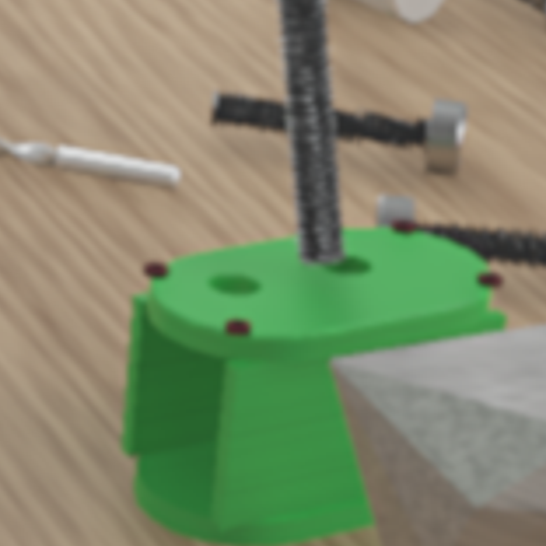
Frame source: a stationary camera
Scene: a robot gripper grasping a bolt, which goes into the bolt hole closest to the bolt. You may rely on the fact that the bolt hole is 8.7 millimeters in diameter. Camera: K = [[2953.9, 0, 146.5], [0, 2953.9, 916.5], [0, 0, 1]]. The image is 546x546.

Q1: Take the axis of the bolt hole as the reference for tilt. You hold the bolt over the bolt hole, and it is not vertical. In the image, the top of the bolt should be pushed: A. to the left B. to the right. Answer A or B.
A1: B
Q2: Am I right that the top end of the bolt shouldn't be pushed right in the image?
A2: No
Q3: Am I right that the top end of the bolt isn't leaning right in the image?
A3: Yes
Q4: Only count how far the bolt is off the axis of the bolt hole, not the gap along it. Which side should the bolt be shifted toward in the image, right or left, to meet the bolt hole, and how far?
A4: Right, 3.9 mm
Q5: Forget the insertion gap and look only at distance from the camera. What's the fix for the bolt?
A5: Move it away from the camera.
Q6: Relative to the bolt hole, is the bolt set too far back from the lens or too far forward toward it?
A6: Too far forward toward the lens, 4.5 mm.
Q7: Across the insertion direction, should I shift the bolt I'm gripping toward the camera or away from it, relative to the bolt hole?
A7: I should shift it away from the camera.
